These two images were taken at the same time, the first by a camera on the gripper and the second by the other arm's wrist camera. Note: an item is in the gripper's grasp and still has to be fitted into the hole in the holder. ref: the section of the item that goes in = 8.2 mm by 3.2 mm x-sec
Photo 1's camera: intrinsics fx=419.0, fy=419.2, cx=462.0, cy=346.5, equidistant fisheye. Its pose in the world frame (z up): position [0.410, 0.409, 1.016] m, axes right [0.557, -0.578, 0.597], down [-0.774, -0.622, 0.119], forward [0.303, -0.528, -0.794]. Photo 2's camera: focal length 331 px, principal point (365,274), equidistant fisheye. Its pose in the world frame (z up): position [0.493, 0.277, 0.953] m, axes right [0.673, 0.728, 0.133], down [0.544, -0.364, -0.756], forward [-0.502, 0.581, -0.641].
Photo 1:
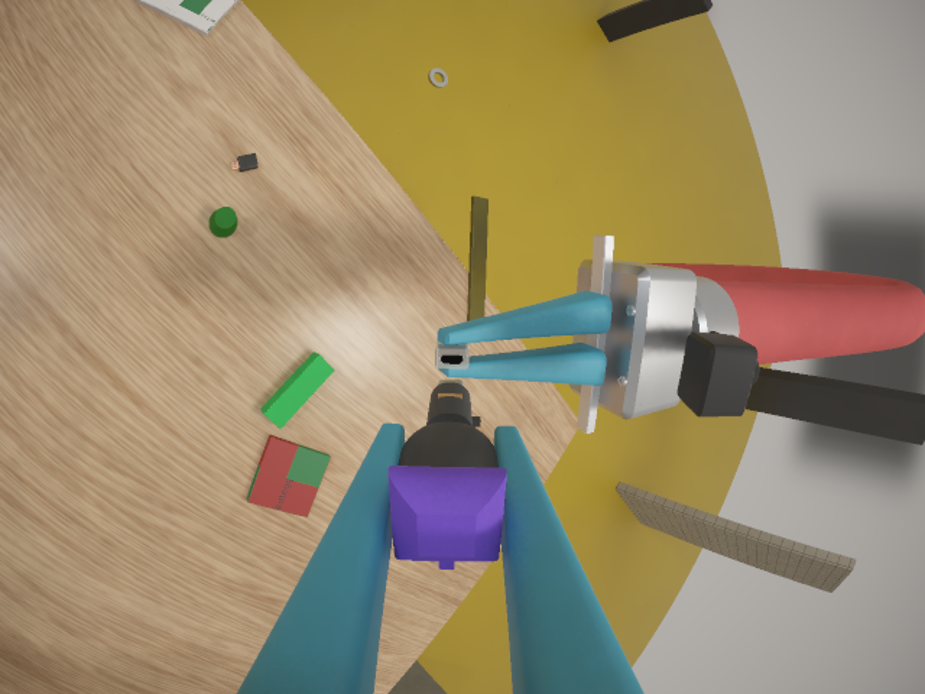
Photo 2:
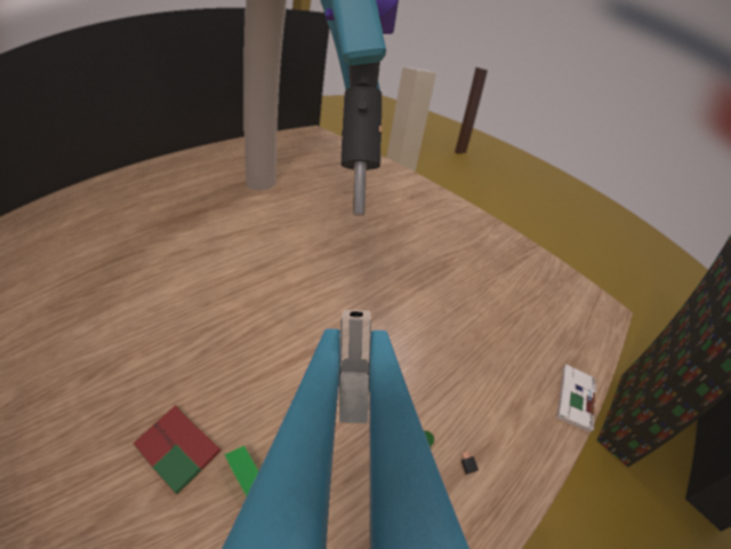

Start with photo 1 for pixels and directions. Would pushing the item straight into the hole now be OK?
Yes. It's lined up and straight, so push it straight in.

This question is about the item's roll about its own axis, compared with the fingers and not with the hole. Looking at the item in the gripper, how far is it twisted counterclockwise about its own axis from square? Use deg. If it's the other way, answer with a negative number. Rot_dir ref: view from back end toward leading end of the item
0

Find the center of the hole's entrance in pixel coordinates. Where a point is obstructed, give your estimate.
(451,359)

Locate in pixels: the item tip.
(450,383)

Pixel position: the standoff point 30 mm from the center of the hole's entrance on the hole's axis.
(450,386)

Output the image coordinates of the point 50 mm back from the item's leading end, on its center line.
(448,464)

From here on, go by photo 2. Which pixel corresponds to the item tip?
(358,214)

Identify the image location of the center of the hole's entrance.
(356,314)

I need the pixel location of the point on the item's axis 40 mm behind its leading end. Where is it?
(363,81)

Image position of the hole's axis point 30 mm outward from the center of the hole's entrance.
(359,203)

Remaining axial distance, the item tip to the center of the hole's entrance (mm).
27.0 mm

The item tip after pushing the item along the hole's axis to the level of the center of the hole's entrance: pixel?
(355,314)

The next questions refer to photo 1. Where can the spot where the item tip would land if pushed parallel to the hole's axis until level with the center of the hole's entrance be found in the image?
(451,359)
